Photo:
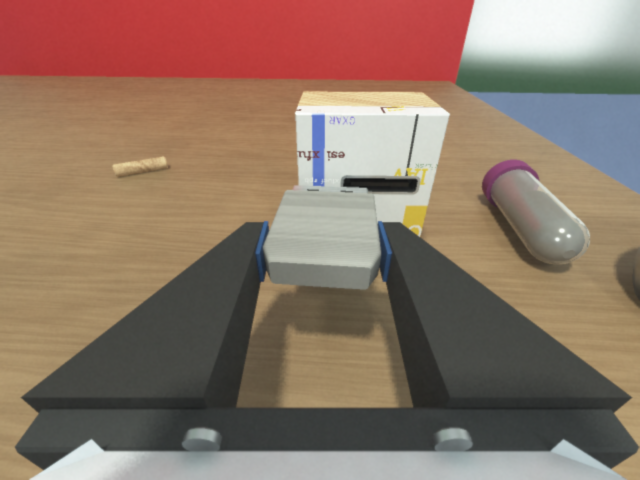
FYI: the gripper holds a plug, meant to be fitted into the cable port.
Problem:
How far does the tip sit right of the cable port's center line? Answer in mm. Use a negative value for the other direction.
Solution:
-20.2
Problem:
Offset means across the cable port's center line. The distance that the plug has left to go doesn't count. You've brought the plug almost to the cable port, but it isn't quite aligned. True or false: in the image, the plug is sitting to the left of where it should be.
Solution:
True
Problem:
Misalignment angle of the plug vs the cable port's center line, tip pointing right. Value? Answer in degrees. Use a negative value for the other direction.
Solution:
3.3
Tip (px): (330, 192)
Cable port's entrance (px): (379, 185)
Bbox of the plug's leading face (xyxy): [293, 184, 368, 200]
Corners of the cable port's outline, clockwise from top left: (343, 177), (418, 178), (415, 192), (342, 191)
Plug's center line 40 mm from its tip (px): (321, 255)
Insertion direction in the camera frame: [0.03, -0.59, 0.81]
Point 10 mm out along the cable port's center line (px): (383, 196)
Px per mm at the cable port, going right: 2.5
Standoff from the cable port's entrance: 4.9 mm
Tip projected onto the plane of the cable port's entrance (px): (330, 187)
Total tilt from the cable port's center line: 3.3°
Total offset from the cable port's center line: 20.4 mm
